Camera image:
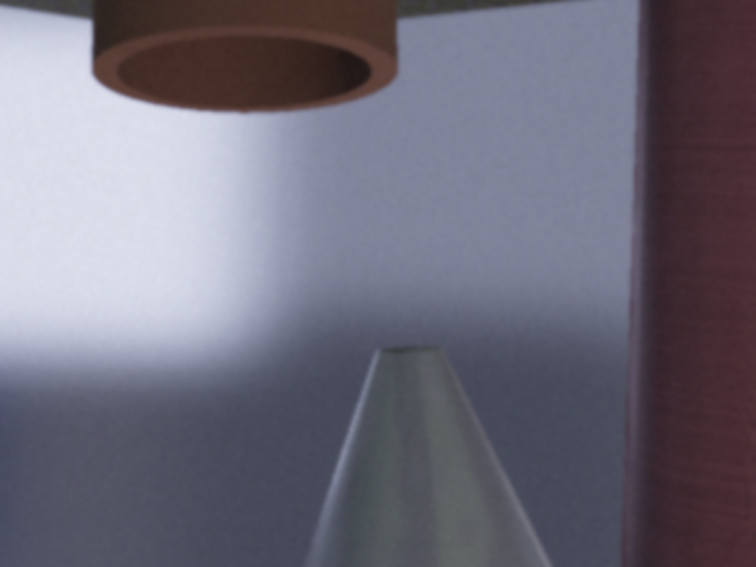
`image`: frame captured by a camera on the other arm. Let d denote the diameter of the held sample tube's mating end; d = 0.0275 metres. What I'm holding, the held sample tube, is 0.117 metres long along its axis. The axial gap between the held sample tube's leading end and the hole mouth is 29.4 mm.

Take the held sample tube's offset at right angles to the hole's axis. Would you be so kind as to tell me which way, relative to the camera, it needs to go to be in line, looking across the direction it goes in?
Toward the camera
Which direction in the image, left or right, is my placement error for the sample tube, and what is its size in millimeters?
Right, 17 mm
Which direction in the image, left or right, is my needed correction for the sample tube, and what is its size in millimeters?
Left, 17 mm
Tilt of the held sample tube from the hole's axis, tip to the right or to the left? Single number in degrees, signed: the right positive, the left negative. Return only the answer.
-2
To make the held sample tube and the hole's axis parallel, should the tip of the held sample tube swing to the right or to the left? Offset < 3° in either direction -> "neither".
neither
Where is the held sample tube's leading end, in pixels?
(409, 349)
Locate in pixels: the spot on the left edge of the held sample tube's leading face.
(377, 350)
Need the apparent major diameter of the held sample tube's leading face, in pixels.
65
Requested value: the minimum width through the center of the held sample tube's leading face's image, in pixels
5
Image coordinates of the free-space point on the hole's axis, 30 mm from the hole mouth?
(244, 353)
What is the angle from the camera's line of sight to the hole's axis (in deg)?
74
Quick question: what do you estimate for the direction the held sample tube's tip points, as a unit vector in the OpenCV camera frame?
[-0.03, -0.96, 0.29]
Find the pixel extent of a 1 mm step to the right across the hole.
9.0
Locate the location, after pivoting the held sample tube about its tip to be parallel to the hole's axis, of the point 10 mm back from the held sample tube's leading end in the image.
(413, 447)
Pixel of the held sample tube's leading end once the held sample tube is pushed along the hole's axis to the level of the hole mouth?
(399, 84)
